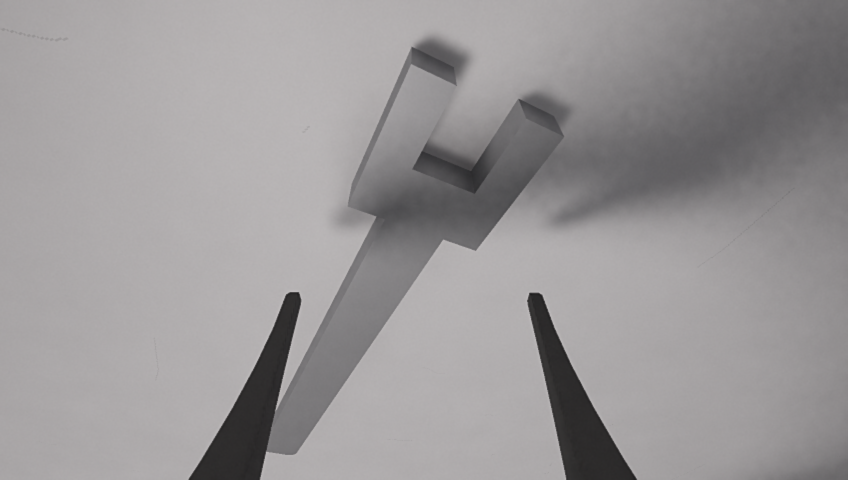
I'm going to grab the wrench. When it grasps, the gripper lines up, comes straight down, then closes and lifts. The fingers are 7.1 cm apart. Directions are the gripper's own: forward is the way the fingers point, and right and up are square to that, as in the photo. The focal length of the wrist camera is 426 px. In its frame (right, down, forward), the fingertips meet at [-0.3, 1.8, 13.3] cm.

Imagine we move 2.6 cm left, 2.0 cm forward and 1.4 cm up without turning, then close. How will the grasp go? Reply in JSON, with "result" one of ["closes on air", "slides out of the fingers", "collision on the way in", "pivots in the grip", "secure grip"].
{"result": "collision on the way in"}

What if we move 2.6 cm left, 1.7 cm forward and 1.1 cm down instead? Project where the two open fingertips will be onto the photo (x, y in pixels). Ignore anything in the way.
[243, 278] and [442, 279]

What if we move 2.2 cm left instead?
[230, 296] and [459, 296]
